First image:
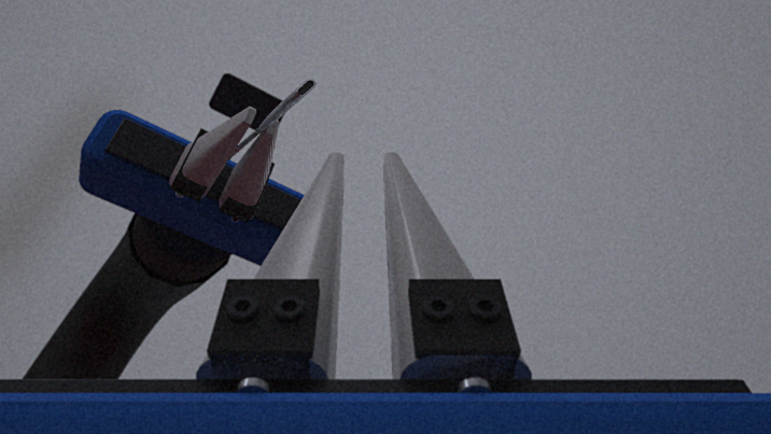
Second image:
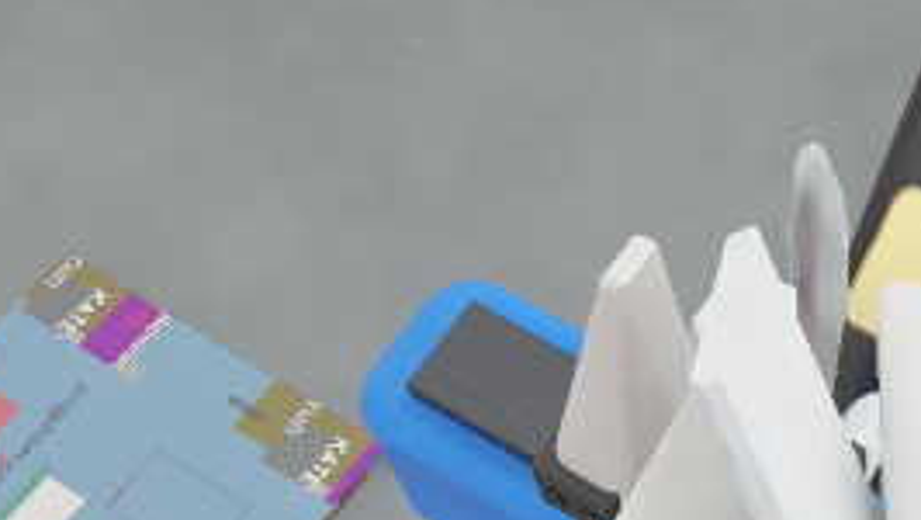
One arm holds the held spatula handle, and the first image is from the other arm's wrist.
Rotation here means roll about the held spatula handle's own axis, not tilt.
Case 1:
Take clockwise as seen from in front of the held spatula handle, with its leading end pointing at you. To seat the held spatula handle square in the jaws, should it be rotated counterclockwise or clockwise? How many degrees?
counterclockwise, 22.6°
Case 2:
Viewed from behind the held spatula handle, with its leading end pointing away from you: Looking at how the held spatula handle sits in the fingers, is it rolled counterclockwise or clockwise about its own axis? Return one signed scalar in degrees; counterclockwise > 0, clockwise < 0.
+22.6
